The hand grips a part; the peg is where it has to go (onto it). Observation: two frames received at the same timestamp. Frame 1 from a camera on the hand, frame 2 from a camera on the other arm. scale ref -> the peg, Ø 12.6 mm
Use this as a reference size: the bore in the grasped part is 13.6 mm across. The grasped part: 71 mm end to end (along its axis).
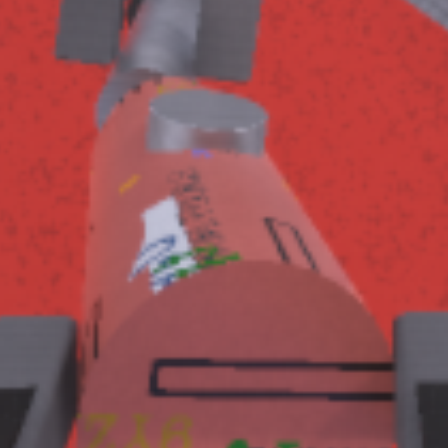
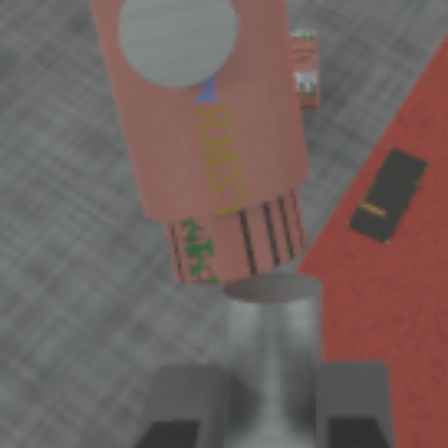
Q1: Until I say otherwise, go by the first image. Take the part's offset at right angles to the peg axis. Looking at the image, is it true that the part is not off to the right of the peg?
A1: No
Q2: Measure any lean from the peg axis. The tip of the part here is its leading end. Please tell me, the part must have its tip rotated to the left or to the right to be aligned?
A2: To the right.
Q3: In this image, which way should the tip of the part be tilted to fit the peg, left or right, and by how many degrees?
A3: Right, 11 degrees
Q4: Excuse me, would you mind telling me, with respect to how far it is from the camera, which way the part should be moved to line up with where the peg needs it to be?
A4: Nearer the camera
